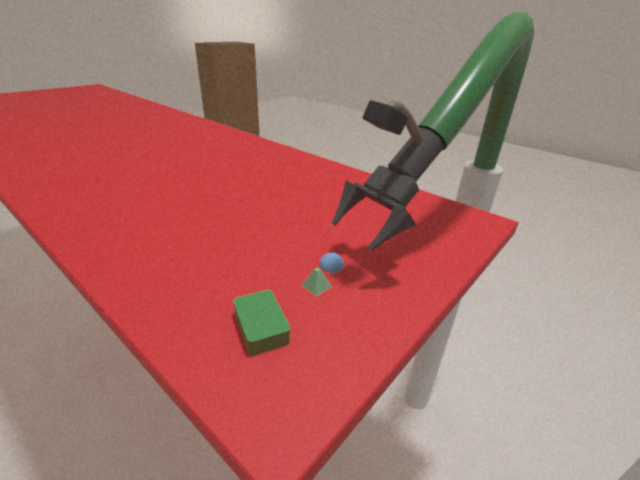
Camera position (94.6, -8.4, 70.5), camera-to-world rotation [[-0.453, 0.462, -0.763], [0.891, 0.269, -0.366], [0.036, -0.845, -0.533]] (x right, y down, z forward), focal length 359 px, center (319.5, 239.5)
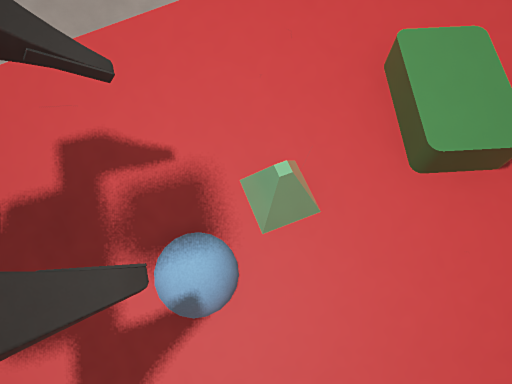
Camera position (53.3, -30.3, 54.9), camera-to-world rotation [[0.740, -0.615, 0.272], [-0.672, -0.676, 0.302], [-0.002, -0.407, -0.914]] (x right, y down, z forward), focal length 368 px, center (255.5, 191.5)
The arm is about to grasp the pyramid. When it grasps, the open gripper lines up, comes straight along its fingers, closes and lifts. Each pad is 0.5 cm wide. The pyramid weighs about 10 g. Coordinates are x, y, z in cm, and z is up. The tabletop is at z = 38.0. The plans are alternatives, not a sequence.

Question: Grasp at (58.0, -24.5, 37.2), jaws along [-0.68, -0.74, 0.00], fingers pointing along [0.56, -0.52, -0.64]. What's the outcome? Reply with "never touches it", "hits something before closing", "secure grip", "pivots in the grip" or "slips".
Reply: hits something before closing

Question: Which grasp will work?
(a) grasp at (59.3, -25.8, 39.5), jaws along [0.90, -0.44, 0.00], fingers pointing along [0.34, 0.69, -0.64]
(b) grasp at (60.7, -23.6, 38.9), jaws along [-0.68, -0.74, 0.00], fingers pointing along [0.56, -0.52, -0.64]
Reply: (a)

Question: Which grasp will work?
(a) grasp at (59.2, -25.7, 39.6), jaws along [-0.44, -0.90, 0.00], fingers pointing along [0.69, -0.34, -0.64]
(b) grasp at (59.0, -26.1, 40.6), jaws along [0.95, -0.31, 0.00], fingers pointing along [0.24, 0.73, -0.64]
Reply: (a)
